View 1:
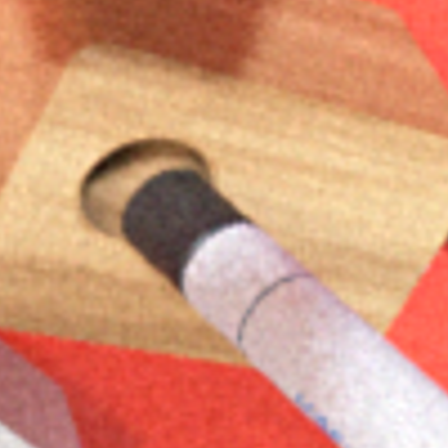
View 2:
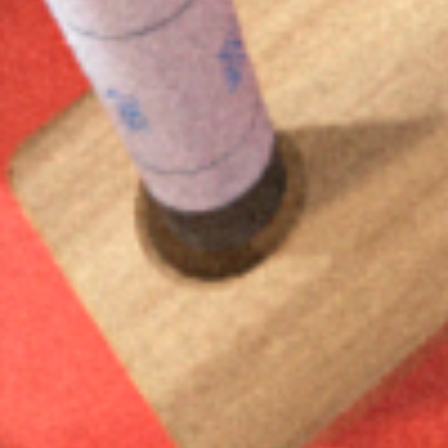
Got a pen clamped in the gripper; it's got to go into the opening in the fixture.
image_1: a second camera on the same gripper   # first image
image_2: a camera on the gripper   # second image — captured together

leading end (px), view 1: (160,205)
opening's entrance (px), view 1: (148,194)
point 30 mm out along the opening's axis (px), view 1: (223,376)
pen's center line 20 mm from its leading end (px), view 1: (267,303)
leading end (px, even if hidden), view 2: (226,191)
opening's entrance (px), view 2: (221,198)
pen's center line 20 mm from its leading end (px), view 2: (195,118)
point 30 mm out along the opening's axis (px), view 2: (105,205)
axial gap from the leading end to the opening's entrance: 1 mm
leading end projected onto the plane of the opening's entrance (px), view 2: (231,191)
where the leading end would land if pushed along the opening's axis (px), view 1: (157,197)
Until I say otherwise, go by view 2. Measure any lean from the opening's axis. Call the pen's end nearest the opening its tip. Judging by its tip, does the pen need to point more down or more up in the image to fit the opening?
up
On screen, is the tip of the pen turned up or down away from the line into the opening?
down
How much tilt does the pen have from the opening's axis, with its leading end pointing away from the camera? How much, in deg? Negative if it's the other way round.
7
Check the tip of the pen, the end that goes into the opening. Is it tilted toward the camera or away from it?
Away from it
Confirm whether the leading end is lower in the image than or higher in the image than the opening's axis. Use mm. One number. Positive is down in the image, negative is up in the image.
-1
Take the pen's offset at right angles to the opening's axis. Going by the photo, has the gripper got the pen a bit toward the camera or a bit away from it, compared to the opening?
A bit toward the camera, 1 mm.
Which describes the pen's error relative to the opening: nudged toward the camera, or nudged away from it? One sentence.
It's nudged toward the camera.
